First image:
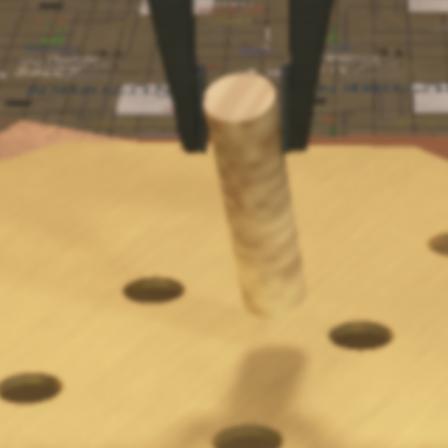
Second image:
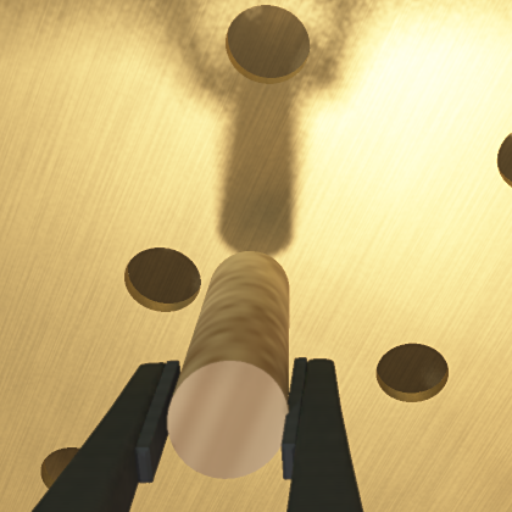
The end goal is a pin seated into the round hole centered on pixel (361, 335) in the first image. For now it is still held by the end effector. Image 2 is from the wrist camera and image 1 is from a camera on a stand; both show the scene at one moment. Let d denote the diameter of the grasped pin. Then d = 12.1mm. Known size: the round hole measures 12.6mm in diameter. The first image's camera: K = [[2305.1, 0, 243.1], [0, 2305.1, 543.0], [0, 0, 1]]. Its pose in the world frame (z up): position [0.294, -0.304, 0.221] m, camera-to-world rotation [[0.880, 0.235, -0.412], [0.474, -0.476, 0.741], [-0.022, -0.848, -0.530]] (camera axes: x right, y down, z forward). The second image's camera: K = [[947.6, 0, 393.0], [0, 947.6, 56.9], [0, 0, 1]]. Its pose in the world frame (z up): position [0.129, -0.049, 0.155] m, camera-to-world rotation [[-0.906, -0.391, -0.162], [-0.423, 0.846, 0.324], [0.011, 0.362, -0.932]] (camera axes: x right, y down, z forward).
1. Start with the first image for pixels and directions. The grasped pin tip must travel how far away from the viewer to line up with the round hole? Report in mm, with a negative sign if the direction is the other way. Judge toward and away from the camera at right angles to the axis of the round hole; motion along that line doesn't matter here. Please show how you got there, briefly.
The first image: tip at (274, 295), round hole at (361, 335)
The second image: tip at (249, 290), round hole at (162, 280)
Let g be the gap along the axis, d the offset away from the first image's camera, and s the offset to the right in the first image
s ≈ -16.1 mm
In the first image it looks 7.4 mm out along the axis: 0.89 g + 0.45 d + 0.01 s = 7.4
In the second image it looks -2.4 mm out along the axis: 0.59 g + 0.74 d + 0.32 s = -2.4
Solving: g = 11.1 mm, d = -5.1 mm
So: 5.1
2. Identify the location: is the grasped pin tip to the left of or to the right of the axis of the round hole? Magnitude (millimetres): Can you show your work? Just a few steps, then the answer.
Tip at (274, 295), round hole at (361, 335)
Gap along the axis ≈ 11.0 mm
Pushed straight in, it lands at (275, 348)
Its miss has a component of 85.5 px to the left
Scale that way ≈ 5.31 px/mm
Offset = 85.5 / 5.31 = 16.1 mm
So: 16.1 mm left
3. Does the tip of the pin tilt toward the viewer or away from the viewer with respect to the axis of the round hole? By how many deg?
19° away
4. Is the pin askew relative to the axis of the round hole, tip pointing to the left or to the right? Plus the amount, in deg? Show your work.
Tip at (274, 295)
30 mm back along its center line: (253, 174)
If it were straight, that would be at (272, 143)
The difference has a component of 18.2 px to the left
At about 5.66 px/mm, that's 18.2 / 5.66 = 3.2 mm
Its rear end leans asin(3.2 / 30) = 6° that way, so its tip points to the right
So: 6° right
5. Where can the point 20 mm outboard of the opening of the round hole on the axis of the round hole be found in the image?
(361, 238)
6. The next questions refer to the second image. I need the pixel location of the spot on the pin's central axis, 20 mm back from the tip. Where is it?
(242, 332)
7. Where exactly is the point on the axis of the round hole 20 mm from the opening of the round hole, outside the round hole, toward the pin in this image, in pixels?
(132, 360)
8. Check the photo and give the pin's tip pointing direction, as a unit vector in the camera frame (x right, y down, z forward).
[-0.11, -0.03, 0.99]
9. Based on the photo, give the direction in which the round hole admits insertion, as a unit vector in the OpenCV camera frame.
[-0.01, -0.36, 0.93]
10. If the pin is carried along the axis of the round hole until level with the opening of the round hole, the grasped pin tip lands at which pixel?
(258, 250)
